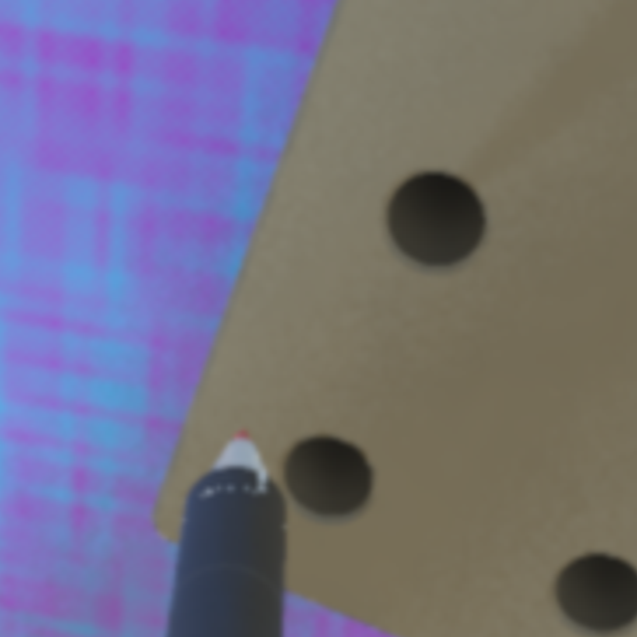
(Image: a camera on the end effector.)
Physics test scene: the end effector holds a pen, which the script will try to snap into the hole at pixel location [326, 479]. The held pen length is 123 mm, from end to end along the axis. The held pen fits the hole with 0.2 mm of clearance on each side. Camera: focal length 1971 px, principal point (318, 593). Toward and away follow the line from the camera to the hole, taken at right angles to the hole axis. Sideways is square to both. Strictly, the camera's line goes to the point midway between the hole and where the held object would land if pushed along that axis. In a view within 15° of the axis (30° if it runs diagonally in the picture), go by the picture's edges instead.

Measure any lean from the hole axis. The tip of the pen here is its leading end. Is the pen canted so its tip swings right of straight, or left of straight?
Left
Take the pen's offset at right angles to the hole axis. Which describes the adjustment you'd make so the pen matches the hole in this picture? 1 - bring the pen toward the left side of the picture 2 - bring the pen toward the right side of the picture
2
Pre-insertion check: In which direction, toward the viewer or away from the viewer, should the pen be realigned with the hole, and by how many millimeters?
Away from the viewer, 8.6 mm
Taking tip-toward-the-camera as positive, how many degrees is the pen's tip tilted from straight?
-9 degrees
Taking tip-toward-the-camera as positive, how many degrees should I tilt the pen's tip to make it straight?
9 degrees
